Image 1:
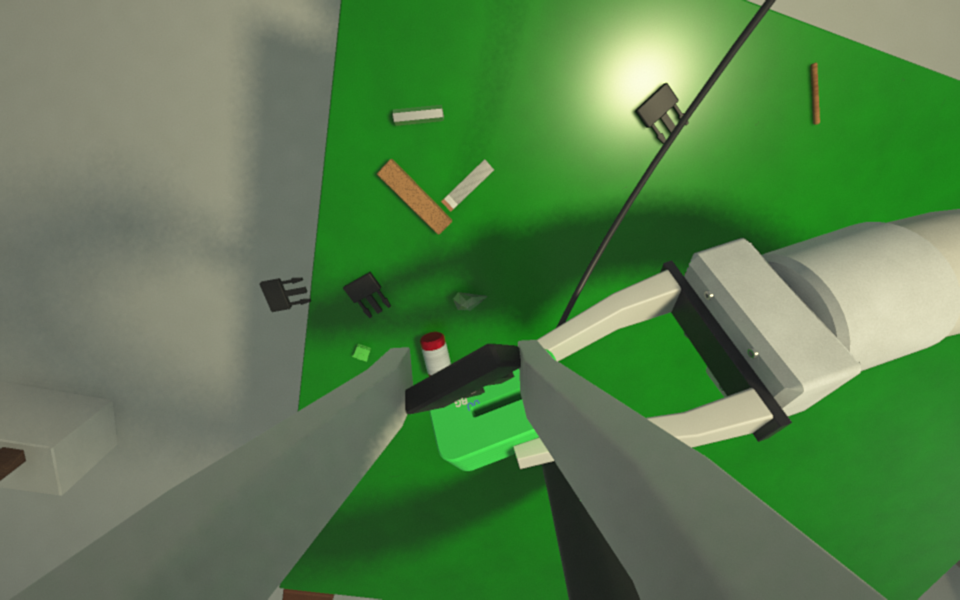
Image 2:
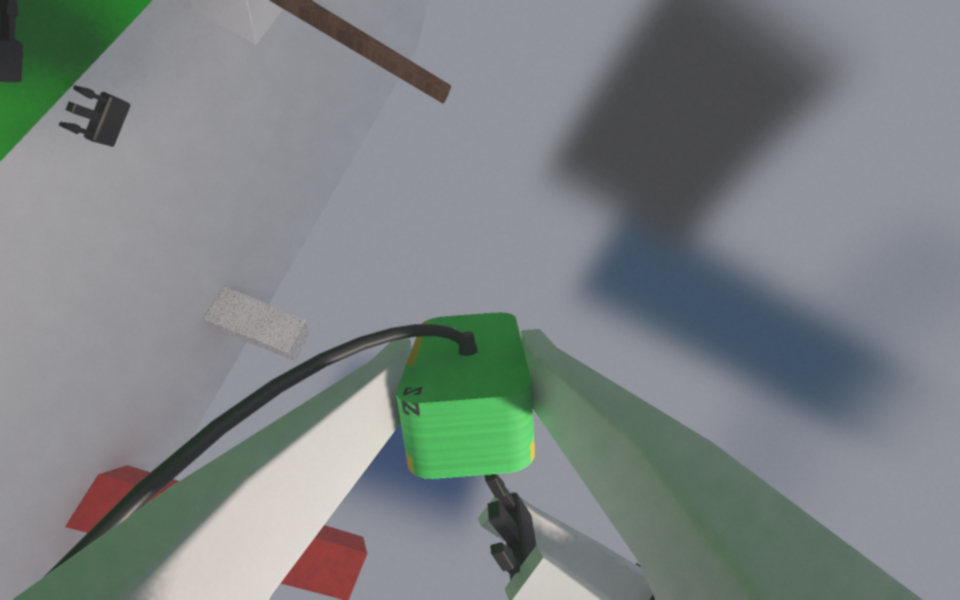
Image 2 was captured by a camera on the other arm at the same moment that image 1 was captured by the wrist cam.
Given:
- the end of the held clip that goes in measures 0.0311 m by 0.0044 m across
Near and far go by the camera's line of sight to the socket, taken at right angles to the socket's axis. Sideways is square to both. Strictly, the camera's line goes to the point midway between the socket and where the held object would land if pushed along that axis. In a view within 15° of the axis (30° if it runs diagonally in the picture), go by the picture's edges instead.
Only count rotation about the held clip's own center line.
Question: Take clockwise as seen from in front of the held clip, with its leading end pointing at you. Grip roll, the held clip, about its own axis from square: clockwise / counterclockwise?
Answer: Clockwise

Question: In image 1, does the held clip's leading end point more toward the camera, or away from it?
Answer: Away

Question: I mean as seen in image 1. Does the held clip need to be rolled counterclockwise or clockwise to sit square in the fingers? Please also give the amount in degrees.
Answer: 22° clockwise

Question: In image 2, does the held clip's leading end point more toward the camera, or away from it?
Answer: Toward
